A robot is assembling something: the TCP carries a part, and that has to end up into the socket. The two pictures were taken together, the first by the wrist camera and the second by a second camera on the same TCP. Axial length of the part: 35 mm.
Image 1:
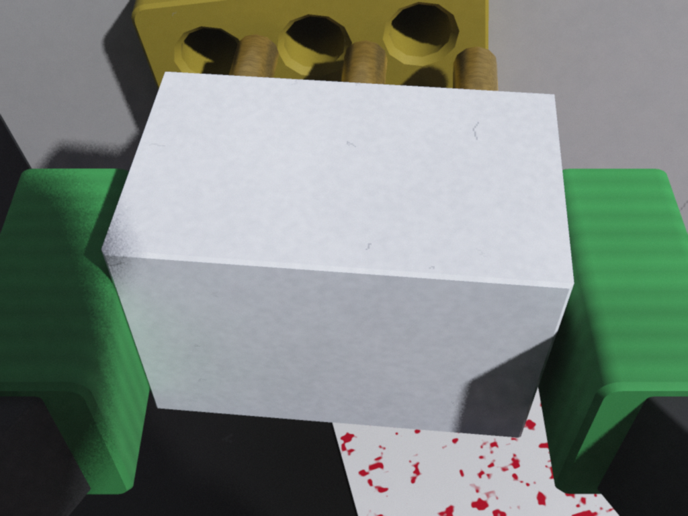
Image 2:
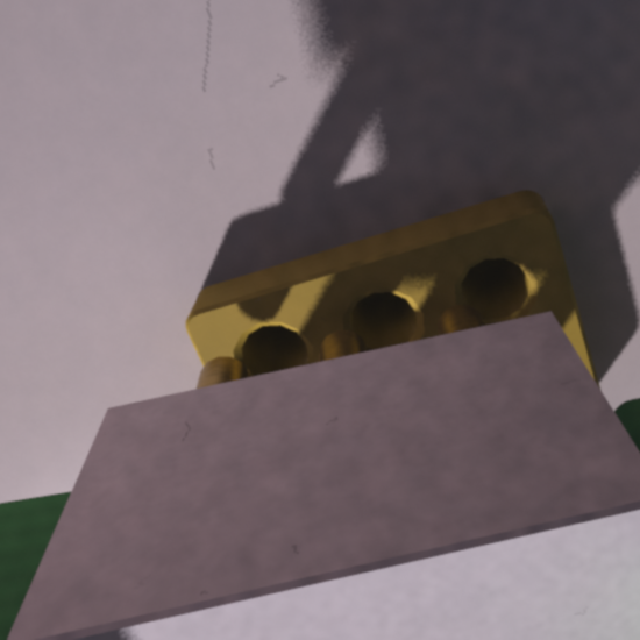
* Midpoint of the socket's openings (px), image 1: [322, 88]
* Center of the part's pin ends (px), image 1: [364, 100]
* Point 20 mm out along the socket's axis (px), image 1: [319, 212]
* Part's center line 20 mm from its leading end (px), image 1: [349, 230]
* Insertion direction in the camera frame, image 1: [0.00, -0.77, 0.64]
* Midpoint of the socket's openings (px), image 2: [401, 373]
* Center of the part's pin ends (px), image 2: [355, 402]
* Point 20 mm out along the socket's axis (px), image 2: [405, 510]
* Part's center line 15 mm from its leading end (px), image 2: [364, 503]
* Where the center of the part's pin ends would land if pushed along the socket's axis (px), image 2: [356, 385]
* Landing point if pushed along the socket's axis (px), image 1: [364, 84]
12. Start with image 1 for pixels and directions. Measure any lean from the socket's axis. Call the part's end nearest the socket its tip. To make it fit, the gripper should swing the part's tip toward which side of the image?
Left
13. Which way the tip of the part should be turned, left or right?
It should be turned to the left.
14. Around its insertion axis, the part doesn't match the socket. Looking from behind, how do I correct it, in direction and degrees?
Counter-clockwise by 7°
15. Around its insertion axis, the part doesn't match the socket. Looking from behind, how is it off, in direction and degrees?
Clockwise by 7°
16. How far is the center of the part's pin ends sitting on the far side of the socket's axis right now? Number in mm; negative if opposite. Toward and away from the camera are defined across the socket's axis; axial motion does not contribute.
-0.6
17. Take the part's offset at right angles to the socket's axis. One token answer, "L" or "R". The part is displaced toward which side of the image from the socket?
R
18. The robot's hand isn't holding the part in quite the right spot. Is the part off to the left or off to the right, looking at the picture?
It's off to the right.
